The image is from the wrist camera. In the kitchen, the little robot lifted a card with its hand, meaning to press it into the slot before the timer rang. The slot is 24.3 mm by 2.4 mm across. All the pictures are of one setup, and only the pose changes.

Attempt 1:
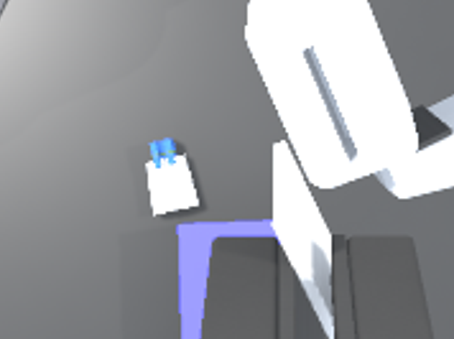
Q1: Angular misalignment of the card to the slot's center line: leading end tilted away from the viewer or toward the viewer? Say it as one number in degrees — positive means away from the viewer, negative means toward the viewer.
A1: 0.0
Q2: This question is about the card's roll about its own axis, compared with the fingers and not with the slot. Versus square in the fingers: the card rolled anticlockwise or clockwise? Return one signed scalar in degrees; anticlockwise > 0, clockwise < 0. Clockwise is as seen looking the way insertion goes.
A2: +23.6
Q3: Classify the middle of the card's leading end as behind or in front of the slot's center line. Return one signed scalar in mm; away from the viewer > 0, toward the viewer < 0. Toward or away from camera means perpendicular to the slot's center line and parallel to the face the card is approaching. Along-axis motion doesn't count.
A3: +13.0
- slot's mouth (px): [331, 105]
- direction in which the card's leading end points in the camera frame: [0.00, -0.36, 0.93]
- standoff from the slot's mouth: 11.8 mm

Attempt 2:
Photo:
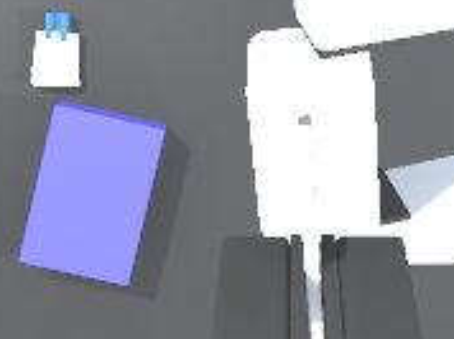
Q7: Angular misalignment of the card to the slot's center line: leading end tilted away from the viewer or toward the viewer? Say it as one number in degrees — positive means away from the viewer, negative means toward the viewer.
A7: 0.0
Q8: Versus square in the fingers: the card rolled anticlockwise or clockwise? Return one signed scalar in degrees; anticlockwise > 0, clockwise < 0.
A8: +4.1
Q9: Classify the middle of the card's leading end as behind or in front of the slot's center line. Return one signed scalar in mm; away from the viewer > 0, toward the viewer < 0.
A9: 0.0
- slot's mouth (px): [308, 172]
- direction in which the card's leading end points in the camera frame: [-0.01, -0.51, 0.86]
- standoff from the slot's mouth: 3.3 mm
